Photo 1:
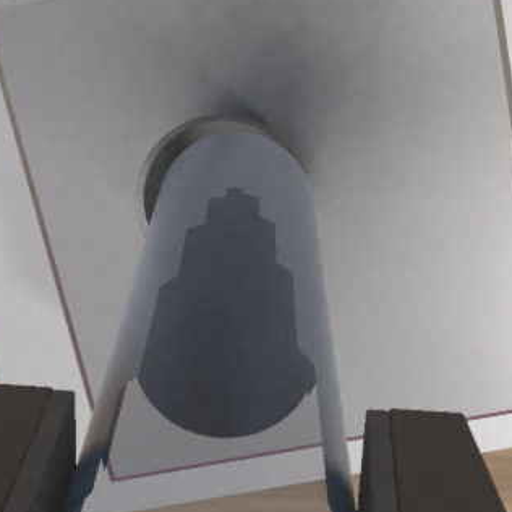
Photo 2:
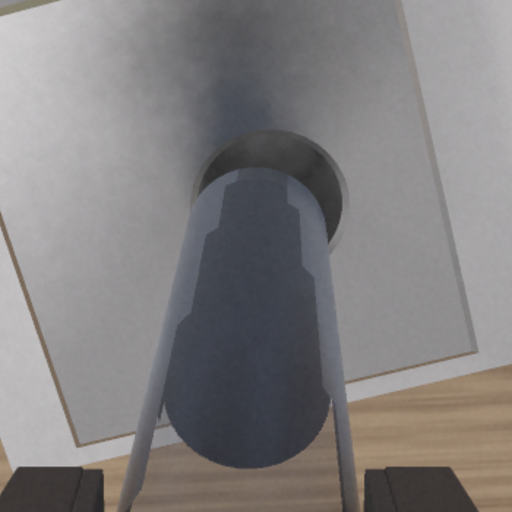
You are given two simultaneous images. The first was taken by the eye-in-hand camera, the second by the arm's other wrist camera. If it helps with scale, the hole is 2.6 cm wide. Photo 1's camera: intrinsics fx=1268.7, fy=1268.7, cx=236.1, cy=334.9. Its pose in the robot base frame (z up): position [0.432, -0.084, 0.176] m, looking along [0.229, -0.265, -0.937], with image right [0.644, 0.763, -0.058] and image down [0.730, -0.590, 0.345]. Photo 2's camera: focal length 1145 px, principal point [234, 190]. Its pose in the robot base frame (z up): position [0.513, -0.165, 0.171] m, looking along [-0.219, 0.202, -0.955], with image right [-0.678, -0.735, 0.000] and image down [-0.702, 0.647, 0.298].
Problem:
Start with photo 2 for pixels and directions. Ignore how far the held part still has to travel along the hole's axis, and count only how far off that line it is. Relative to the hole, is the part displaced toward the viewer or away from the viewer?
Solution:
Away from the viewer
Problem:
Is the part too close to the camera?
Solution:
No.
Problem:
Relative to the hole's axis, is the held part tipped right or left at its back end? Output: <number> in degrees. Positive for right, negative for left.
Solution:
-2
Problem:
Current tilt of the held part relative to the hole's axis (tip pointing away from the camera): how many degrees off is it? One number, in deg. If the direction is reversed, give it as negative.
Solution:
+1
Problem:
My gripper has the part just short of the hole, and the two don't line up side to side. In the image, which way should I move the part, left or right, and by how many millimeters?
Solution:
Right, 2.7 mm
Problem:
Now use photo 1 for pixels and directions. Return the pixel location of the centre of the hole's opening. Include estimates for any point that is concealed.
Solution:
[222, 202]
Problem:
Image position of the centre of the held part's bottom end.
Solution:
[235, 206]
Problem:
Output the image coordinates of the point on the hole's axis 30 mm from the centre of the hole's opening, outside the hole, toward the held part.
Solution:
[208, 256]
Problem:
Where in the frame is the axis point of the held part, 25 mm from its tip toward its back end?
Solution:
[232, 255]
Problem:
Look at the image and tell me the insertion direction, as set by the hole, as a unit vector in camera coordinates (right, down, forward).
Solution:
[0.06, -0.35, 0.94]
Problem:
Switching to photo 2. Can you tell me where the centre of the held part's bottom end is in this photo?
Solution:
[256, 232]
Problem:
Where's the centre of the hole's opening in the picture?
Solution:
[269, 206]
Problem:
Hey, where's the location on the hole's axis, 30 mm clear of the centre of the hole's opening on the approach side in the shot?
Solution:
[275, 268]
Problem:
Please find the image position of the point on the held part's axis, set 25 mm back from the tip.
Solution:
[253, 285]
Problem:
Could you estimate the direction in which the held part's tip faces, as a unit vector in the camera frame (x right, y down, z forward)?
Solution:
[0.04, -0.29, 0.96]
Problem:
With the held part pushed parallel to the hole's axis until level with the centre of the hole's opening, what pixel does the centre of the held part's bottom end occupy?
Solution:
[255, 216]
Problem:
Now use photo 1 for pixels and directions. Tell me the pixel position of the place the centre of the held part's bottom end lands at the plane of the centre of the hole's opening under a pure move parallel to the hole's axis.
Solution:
[239, 193]
